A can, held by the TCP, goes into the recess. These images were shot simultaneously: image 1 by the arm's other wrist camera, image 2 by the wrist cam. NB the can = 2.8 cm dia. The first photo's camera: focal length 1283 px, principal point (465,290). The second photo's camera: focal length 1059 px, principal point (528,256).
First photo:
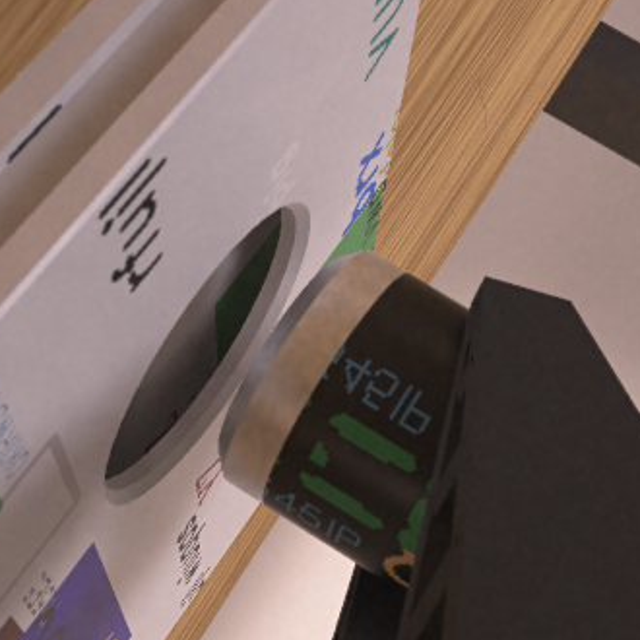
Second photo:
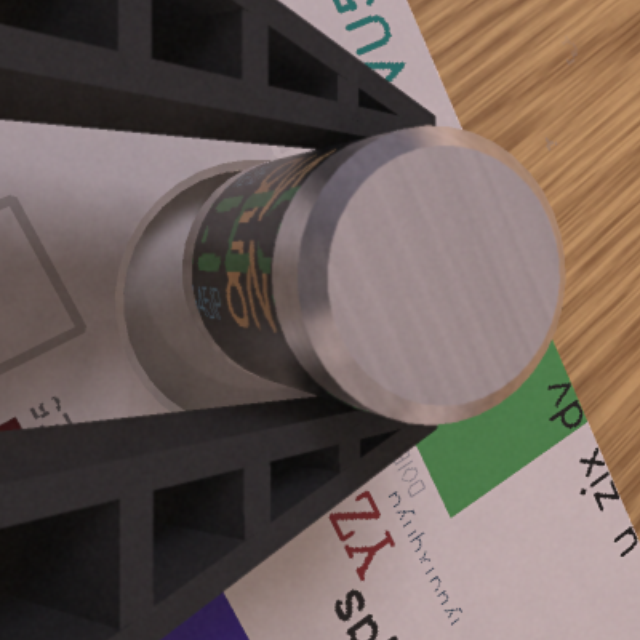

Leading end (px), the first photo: (285,355)
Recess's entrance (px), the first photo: (214,354)
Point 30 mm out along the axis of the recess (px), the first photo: (457,503)
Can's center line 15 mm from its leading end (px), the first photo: (407,430)
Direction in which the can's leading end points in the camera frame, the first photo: [-0.85, -0.51, 0.10]
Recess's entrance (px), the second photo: (262,298)
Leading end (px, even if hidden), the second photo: (289,270)
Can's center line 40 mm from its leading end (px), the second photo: (428,274)
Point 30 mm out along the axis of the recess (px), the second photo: (347,305)
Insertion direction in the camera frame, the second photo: [-0.52, 0.01, 0.85]
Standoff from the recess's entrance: 6.8 mm
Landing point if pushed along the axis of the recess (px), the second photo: (272,270)
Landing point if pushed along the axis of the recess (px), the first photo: (230,321)
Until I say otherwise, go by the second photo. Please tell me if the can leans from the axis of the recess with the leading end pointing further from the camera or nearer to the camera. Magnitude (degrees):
Nearer, 0.2°
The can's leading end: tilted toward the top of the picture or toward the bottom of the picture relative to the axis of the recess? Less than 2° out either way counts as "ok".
ok
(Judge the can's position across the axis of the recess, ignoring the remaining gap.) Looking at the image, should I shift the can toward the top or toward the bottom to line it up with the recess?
Shift it toward the bottom of the image.
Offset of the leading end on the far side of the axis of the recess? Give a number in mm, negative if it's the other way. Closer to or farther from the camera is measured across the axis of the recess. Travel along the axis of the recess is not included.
1.2
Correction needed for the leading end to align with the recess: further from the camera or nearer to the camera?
Nearer
